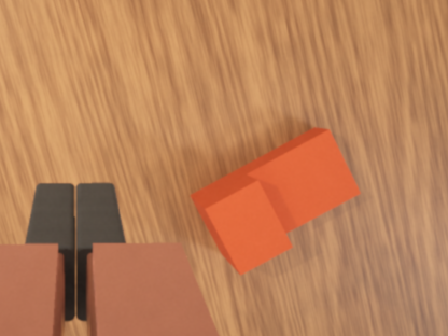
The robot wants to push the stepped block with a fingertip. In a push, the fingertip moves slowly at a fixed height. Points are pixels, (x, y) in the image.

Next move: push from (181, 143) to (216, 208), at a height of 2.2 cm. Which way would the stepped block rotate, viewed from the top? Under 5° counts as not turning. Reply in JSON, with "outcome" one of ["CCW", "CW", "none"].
{"outcome": "CCW"}
